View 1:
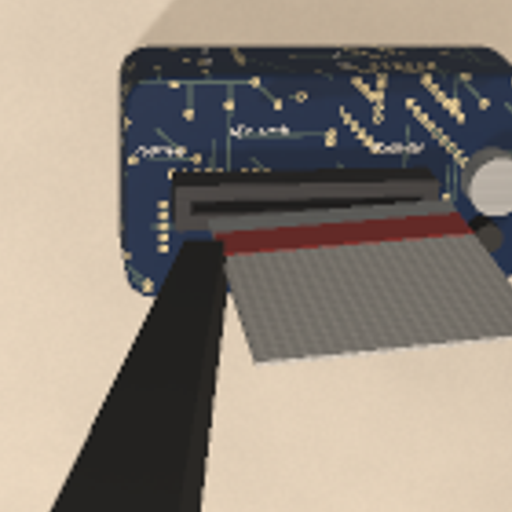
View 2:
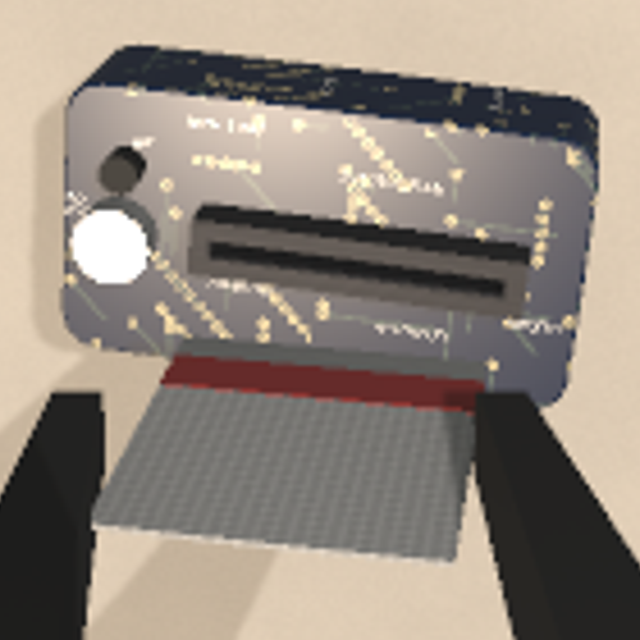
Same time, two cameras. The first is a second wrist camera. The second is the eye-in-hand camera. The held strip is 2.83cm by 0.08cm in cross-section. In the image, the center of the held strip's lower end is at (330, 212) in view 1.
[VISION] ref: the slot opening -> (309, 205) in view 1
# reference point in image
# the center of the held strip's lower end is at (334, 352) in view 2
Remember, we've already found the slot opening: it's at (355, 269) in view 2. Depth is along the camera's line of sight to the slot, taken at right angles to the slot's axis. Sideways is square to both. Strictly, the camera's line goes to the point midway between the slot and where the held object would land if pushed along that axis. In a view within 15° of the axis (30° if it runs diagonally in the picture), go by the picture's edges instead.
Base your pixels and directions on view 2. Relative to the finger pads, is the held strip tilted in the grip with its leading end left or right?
Right

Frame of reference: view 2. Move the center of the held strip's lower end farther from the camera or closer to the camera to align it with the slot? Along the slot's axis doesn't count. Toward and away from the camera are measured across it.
Closer

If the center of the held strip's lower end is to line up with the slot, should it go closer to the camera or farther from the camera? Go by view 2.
Closer

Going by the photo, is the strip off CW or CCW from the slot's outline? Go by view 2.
It's off 3° CCW.

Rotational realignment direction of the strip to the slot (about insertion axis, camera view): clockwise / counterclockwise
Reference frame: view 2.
clockwise
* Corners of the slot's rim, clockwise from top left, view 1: (193, 203), (421, 197), (420, 208), (193, 214)
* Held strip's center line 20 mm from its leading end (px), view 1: (370, 286)
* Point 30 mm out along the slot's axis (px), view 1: (364, 312)
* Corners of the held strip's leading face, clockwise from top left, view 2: (188, 336), (483, 361), (482, 369), (188, 344)
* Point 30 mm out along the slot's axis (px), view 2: (305, 410)
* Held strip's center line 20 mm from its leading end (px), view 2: (298, 456)
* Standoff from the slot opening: 11.3 mm
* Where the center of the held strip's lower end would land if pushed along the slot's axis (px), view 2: (351, 303)
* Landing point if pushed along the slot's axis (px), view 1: (311, 177)

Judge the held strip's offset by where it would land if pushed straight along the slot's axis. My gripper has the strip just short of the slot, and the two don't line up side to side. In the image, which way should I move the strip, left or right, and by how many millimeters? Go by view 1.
Left, 1.9 mm

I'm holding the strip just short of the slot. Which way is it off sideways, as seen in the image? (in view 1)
Right.
